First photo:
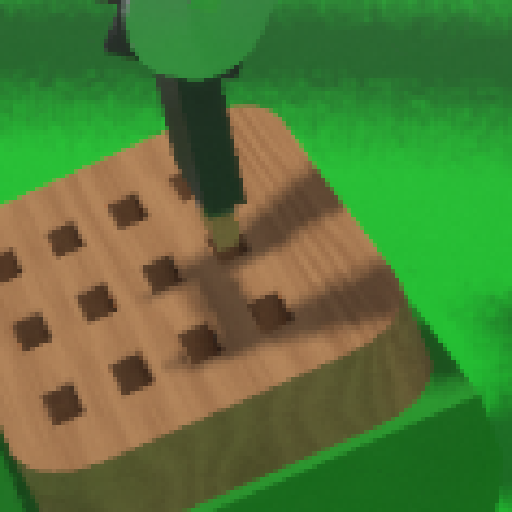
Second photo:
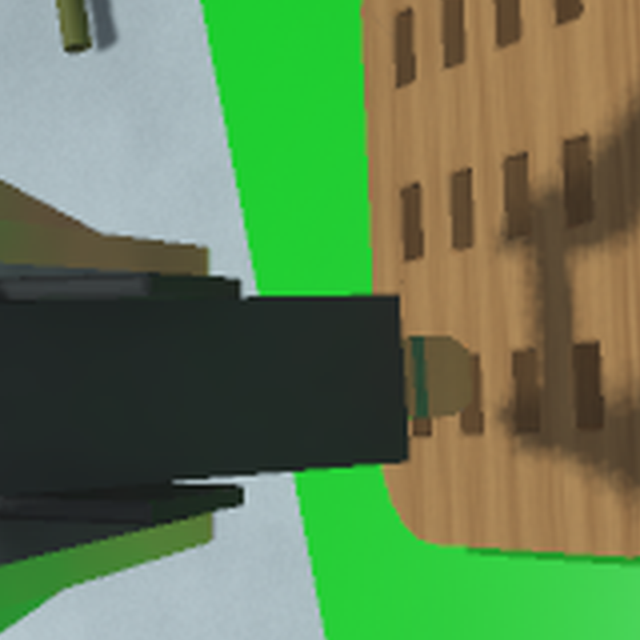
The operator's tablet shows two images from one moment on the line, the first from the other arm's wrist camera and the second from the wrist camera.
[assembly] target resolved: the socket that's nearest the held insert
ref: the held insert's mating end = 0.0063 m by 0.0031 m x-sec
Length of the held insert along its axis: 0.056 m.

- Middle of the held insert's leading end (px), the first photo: (222, 239)
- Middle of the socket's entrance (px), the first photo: (269, 311)
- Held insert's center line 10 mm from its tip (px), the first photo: (206, 165)
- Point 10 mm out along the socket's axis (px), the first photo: (239, 241)
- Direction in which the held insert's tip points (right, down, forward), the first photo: [0.27, 0.86, 0.43]
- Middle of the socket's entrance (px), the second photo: (585, 385)
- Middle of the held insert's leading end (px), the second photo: (462, 375)
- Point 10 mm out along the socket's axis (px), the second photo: (479, 388)
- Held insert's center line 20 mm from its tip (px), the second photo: (254, 386)
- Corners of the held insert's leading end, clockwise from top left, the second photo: (452, 351), (469, 349), (472, 400), (455, 401)
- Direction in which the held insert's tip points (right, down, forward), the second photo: [0.85, -0.03, 0.53]
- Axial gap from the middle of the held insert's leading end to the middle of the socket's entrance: 10.4 mm
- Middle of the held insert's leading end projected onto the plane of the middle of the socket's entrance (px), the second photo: (572, 373)
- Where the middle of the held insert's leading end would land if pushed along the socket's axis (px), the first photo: (253, 312)
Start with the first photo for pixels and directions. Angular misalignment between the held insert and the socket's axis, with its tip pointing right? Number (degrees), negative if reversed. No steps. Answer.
-9
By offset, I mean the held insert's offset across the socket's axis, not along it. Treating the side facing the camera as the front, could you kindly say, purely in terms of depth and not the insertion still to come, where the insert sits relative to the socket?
Behind it
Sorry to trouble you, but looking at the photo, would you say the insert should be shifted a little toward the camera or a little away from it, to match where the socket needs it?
toward
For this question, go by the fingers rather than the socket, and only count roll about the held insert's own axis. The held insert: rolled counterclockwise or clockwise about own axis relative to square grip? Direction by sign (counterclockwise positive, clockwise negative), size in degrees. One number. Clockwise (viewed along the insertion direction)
4
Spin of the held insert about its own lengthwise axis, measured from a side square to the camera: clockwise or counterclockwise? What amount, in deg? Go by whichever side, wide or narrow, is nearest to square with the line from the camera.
Hard to tell from this view: probably between 5° counterclockwise and 37° counterclockwise. I'd look again from closer, or from another side.
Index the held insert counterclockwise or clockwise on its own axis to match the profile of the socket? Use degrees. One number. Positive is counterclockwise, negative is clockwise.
0
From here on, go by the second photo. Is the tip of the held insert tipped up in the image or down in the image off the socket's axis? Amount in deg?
1° up
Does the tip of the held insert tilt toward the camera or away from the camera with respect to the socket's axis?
Away
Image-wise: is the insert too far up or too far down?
Too far up
